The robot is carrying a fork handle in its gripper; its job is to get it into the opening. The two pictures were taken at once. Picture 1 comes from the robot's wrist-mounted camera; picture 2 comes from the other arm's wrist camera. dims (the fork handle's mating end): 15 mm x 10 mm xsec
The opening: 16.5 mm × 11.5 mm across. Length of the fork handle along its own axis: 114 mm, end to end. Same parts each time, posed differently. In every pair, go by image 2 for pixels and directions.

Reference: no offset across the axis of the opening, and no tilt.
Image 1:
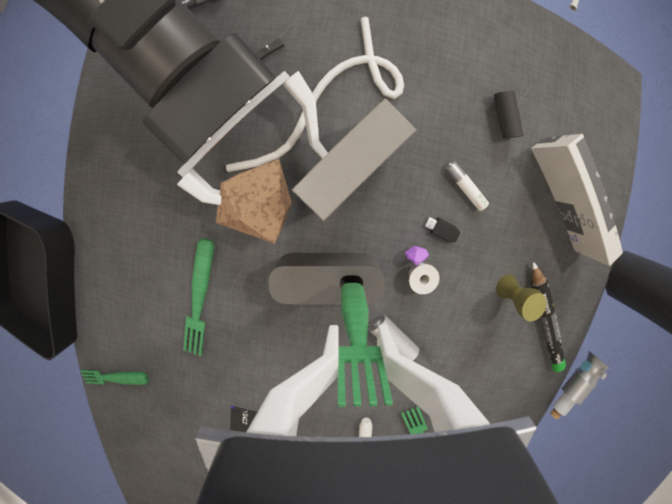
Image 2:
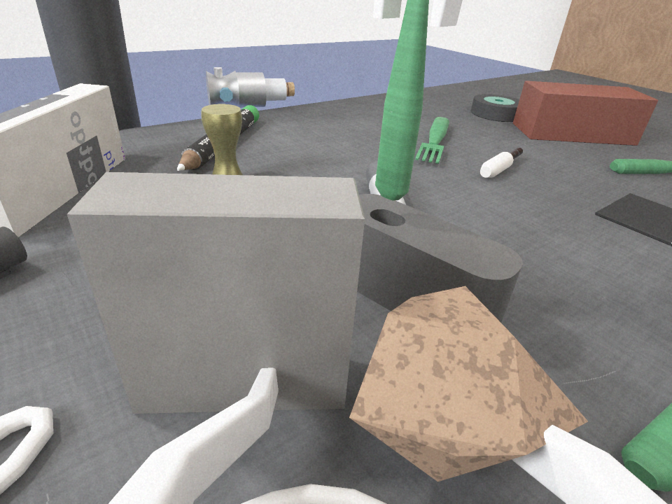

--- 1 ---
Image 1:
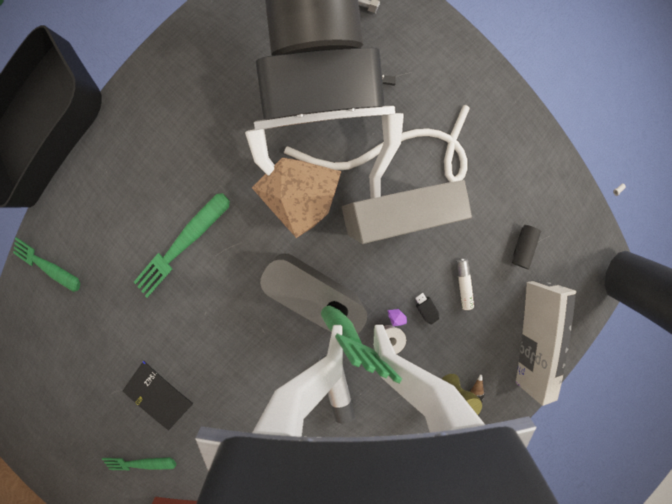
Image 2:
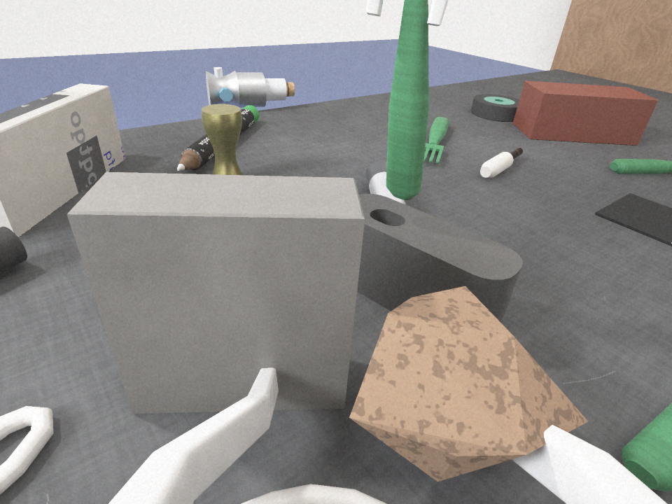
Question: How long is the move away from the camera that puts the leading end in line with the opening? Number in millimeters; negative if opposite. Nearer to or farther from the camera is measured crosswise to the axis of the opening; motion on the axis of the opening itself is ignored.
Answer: 1.2
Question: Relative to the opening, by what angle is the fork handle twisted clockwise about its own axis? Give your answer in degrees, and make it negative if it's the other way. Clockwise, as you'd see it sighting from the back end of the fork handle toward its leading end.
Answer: -4
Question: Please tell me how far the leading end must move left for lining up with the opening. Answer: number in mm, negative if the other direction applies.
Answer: 5.0
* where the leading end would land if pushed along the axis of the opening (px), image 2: (398, 220)
